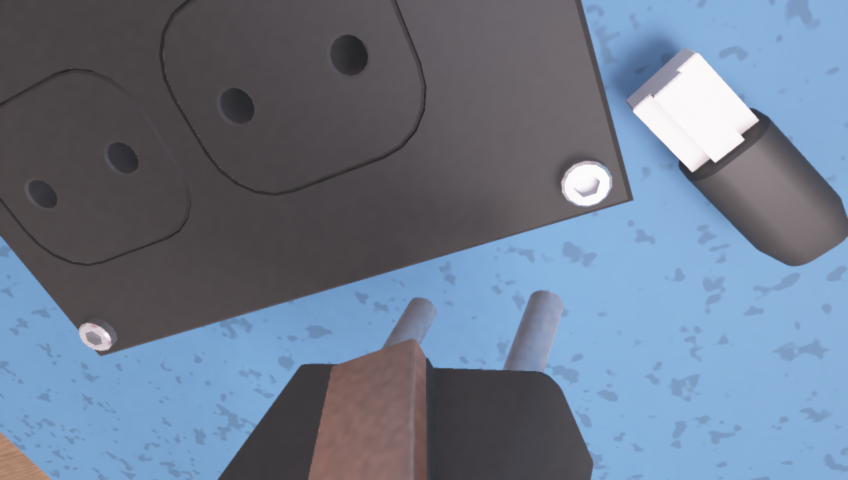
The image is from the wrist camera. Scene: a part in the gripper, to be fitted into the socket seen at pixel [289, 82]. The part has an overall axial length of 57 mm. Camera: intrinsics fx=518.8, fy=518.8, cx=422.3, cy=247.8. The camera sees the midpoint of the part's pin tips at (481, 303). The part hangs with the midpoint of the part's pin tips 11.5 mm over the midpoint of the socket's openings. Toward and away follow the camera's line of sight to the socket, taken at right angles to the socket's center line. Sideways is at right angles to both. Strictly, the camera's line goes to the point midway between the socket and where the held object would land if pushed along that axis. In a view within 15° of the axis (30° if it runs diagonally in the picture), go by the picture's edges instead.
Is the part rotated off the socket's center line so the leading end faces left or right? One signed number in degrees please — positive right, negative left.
6
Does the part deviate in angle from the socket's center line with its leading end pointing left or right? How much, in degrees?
right, 6°
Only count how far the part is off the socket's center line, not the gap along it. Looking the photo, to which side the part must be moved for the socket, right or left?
Left
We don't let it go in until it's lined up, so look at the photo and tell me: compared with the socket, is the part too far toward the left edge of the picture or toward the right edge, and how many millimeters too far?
Toward the right edge, 38.3 mm
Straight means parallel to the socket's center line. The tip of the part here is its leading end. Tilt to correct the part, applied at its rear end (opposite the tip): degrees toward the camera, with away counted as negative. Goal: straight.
18°
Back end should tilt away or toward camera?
toward
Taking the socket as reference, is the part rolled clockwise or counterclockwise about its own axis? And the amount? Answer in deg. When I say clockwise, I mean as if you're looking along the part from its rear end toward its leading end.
0°
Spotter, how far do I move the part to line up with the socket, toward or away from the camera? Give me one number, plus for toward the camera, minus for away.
+8.6 mm
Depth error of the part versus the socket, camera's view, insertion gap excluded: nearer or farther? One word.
farther
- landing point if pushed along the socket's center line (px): (485, 262)
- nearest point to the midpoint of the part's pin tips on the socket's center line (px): (253, 100)
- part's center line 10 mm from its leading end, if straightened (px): (476, 349)
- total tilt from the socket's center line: 19°
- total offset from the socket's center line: 39.2 mm
